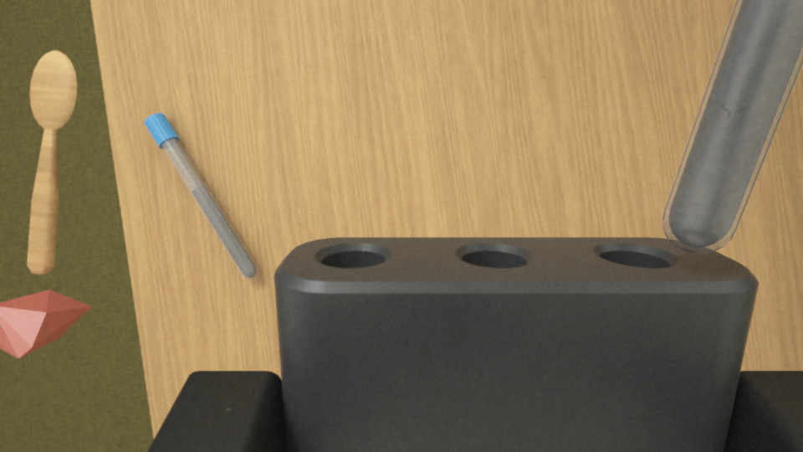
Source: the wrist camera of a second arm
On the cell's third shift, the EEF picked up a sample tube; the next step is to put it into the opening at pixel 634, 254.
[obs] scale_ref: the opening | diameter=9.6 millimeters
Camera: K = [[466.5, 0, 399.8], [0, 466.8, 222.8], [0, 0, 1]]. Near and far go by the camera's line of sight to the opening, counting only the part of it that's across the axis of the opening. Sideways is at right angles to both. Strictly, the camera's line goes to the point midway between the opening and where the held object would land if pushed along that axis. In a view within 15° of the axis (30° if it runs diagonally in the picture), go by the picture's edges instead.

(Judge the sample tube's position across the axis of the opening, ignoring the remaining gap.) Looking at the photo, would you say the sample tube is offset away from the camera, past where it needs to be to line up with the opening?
No
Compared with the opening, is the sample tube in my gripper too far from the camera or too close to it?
It's too close to the camera.
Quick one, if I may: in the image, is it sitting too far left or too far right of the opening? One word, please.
right
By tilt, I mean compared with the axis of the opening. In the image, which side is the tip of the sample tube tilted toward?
Left
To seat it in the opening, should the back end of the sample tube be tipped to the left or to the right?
left
